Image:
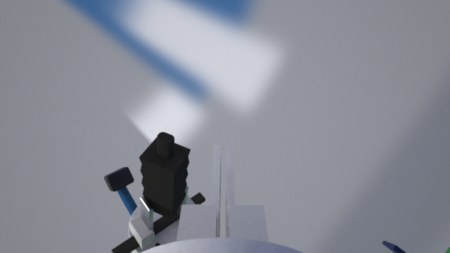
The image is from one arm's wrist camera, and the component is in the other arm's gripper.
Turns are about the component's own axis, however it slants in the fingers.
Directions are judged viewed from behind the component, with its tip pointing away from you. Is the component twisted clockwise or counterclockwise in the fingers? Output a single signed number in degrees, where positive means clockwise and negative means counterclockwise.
27

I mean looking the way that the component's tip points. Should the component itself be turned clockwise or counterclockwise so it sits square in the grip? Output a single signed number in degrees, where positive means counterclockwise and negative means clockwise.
27

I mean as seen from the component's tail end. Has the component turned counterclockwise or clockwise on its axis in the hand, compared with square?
clockwise
